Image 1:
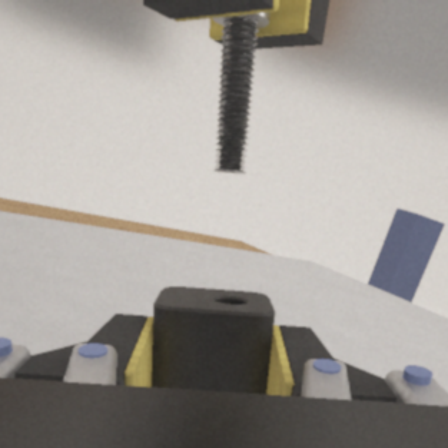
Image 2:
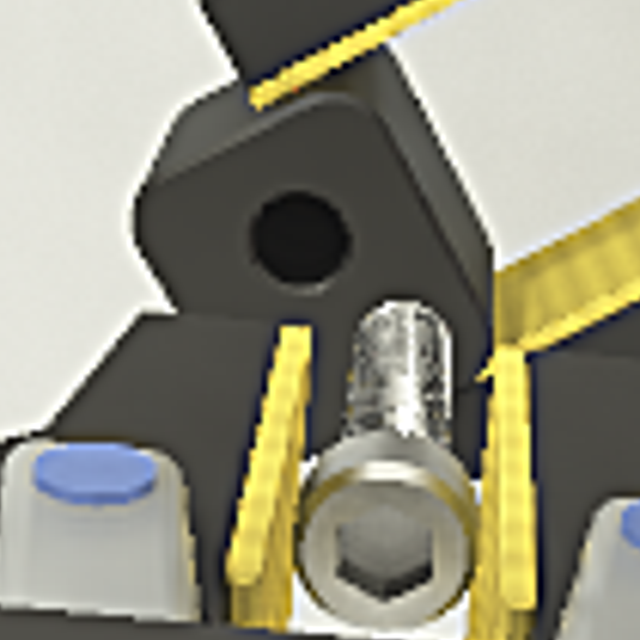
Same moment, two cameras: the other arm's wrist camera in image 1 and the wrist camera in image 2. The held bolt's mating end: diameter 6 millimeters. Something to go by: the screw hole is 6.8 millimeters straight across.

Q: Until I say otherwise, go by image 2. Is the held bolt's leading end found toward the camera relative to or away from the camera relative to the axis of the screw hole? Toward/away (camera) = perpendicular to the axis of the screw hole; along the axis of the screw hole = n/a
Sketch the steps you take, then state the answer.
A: Image 2: tip at (404, 347), screw hole at (299, 243)
Image 1: tip at (229, 172), screw hole at (231, 300)
Let g be the gap along the axis, d the offset away from image 2's camera, and s the offset to the right in image 2
s ≈ 7.9 mm
In image 2 it looks 4.4 mm out along the axis: 0.32 g + 0.94 d - 0.08 s = 4.4
In image 1 it looks 22.5 mm out along the axis: 0.97 g + 0.13 d - 0.19 s = 22.5
Solving: g = 25.2 mm, d = -3.2 mm
Final answer: Toward
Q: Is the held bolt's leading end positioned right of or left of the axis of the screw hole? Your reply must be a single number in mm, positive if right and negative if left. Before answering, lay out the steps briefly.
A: Tip at (404, 347), screw hole at (299, 243)
Gap along the axis ≈ 25.0 mm
Pushed straight in, it lands at (415, 220)
Its miss has a component of 110.6 px right
Scale that way ≈ 13.97 px/mm
Offset = 110.6 / 13.97 = 7.9 mm
Final answer: 7.9
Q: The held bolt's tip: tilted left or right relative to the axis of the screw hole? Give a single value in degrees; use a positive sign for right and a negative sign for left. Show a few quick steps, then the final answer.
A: Tip at (404, 347)
20 mm back along its center line: (391, 485)
If it were straight, that would be at (391, 485)
The difference has a component of 0.0 px left
At about 19.1 px/mm, that's 0.0 / 19.1 = 0.0 mm
Its rear end leans asin(0.0 / 20) = 0° that way
Final answer: 0
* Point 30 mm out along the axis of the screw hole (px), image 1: (243, 147)
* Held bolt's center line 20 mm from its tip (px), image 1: (238, 45)
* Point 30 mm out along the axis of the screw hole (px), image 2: (260, 404)
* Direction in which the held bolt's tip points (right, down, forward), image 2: [-0.01, -0.45, 0.89]
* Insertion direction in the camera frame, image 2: [-0.01, -0.45, 0.89]
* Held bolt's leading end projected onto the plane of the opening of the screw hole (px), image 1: (220, 309)
